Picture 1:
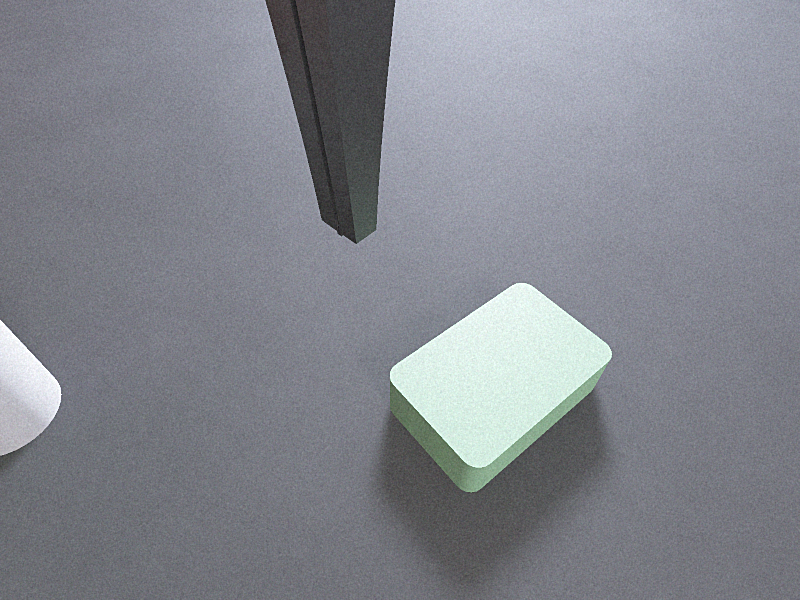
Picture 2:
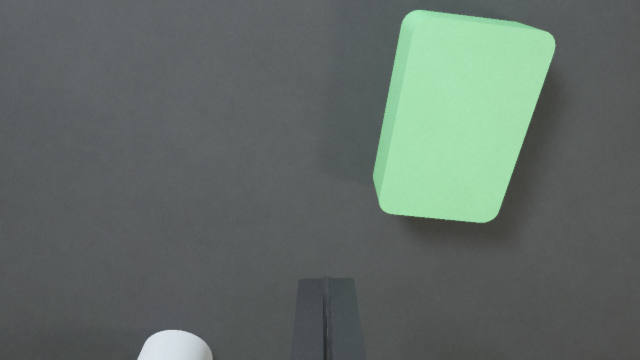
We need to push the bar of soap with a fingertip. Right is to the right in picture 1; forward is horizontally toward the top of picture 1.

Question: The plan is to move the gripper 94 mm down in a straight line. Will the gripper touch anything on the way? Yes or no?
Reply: Yes
